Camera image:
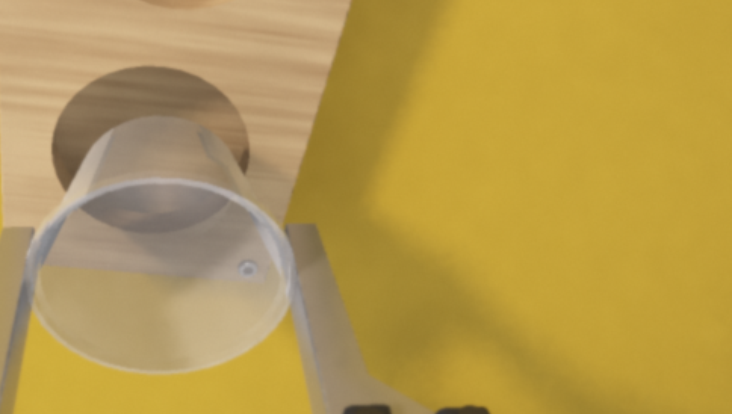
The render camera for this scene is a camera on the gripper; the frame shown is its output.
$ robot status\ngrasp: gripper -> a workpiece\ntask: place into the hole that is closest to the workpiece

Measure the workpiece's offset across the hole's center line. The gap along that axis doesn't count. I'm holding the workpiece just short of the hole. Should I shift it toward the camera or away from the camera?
I should shift it toward the camera.

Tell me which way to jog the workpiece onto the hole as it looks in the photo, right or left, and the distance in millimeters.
Left, 2 millimeters

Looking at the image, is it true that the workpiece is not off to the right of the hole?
No
